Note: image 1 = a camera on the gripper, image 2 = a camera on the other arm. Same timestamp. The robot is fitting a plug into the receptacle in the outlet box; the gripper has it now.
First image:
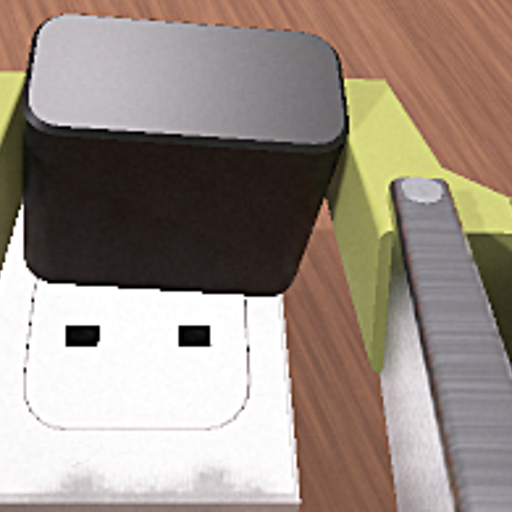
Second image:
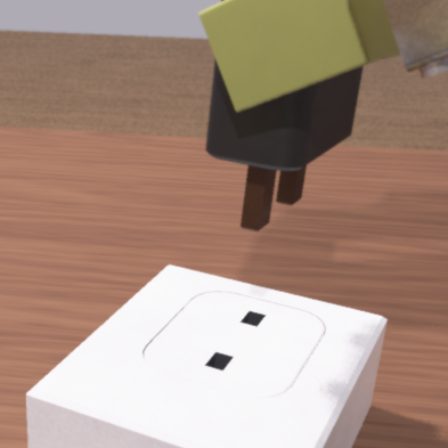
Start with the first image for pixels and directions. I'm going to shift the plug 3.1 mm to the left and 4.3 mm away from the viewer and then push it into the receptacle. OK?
Not yet. Tilt the plug's back end 5° to the left, pivoting on its lower end. Then make that move, and push it straight in.
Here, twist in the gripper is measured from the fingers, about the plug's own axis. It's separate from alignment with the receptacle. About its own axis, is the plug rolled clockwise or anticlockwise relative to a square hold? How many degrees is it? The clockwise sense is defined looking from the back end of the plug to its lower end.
0°
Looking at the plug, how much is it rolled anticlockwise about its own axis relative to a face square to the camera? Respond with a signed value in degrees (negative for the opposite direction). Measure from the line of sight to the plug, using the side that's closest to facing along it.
7
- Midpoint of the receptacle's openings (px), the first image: (138, 335)
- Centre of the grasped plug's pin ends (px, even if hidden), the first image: (153, 277)
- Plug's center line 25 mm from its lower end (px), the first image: (167, 199)
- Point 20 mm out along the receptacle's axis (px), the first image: (136, 286)
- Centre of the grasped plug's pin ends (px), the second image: (272, 213)
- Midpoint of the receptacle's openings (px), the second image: (237, 338)
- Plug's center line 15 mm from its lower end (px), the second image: (282, 145)
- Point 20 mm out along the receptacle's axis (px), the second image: (244, 261)
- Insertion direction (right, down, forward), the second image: [-0.01, 0.88, 0.47]
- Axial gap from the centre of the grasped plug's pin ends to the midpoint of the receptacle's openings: 31.2 mm
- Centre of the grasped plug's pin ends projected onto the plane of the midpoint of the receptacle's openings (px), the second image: (258, 337)
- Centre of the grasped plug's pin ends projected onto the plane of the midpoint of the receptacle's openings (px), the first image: (154, 356)
